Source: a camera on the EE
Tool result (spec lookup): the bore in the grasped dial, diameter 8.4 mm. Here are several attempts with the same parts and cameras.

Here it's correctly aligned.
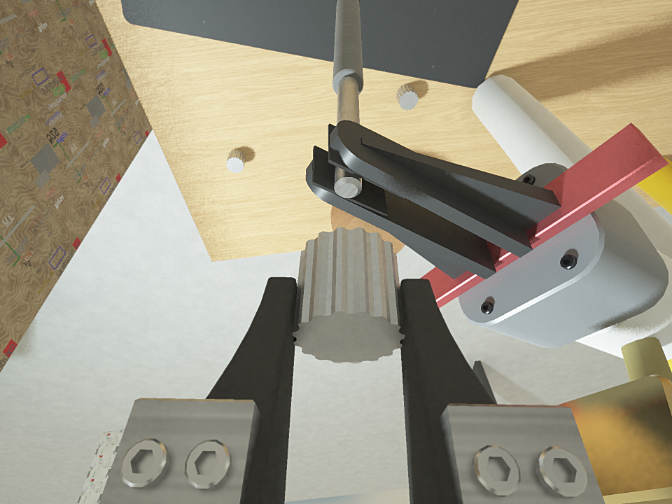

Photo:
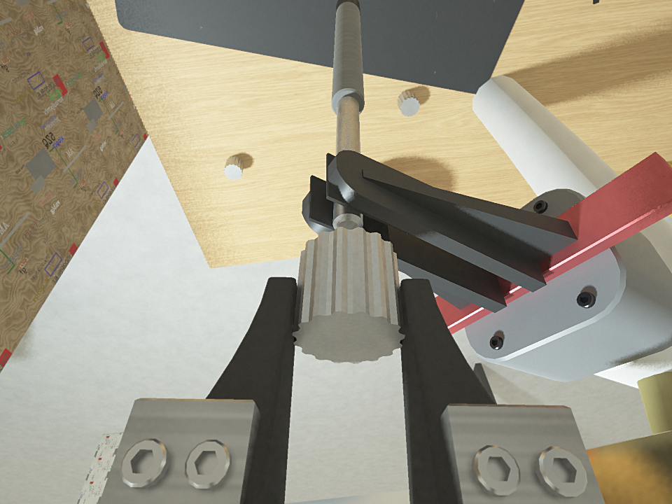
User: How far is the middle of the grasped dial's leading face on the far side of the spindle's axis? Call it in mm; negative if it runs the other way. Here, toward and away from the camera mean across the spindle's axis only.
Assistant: 0.0

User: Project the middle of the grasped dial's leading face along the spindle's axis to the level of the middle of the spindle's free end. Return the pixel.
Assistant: (348, 227)

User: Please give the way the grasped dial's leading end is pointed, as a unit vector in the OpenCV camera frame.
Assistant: [0.02, -0.77, 0.64]

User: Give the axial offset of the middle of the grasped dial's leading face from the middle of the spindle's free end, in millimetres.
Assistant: 10.8
